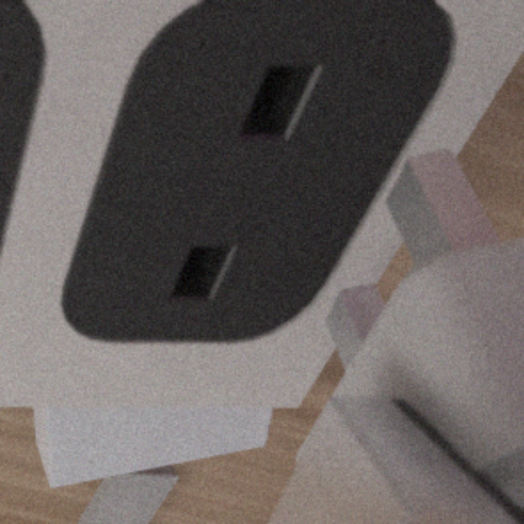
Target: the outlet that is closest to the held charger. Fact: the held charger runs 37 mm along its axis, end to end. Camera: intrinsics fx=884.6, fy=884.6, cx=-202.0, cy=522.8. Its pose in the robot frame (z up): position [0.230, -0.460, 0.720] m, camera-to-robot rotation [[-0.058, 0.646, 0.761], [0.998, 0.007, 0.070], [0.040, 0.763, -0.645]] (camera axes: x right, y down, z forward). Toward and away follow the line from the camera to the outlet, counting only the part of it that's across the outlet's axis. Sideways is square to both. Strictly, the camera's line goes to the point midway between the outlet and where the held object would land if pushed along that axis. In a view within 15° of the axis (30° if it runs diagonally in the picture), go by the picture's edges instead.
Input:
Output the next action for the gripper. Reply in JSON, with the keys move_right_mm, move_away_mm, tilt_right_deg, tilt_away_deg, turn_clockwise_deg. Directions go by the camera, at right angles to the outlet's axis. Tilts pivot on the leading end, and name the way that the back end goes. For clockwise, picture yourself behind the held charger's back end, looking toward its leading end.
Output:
{"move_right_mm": -8.3, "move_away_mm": -10.6, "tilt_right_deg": 10, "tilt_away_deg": -14, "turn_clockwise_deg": 17}

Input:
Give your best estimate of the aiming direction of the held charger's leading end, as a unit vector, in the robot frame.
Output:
[-0.27, -0.08, -0.96]

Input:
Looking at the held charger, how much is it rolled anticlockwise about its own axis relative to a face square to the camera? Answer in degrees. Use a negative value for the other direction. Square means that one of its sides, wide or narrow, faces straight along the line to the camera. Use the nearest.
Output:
-29

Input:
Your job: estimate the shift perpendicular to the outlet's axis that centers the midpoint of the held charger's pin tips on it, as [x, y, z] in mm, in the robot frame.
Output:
[-0.1, -13.4, 0.0]

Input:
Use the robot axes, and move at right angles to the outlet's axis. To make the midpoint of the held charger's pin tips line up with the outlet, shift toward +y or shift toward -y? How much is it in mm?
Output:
13.4 mm -y

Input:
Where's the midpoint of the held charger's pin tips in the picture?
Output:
(378, 242)

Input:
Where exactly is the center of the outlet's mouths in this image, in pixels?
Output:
(237, 195)

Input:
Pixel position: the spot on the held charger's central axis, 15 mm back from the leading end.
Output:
(428, 350)

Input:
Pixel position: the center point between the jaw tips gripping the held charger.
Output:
(480, 471)

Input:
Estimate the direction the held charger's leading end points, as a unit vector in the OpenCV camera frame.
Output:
[-0.10, -0.91, 0.40]

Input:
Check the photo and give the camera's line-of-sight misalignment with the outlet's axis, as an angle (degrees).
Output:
39

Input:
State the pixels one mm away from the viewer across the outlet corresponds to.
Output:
6.4

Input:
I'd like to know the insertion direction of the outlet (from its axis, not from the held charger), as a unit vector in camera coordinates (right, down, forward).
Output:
[-0.04, -0.76, 0.64]

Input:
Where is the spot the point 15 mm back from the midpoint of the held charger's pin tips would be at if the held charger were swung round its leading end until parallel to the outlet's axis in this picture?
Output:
(444, 322)

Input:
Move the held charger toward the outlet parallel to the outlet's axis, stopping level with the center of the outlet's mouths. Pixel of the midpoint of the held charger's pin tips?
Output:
(343, 200)
